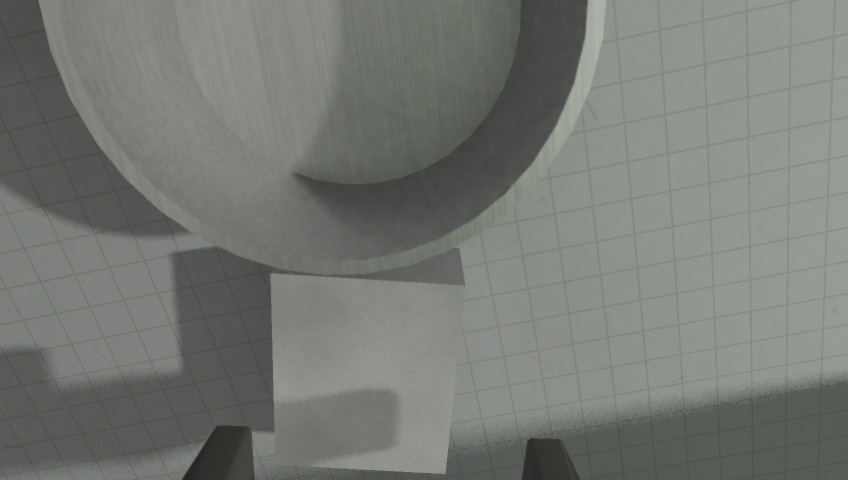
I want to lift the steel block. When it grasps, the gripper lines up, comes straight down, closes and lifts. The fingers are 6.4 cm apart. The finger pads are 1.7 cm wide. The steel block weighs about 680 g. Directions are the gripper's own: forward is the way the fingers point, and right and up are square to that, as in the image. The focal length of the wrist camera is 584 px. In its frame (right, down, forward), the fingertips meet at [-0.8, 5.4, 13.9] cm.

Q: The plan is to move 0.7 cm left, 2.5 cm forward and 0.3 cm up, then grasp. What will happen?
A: The fingers miss it, and close on air.

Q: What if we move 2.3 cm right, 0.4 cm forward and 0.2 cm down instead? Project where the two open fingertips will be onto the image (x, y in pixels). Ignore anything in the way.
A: [353, 460] and [612, 471]
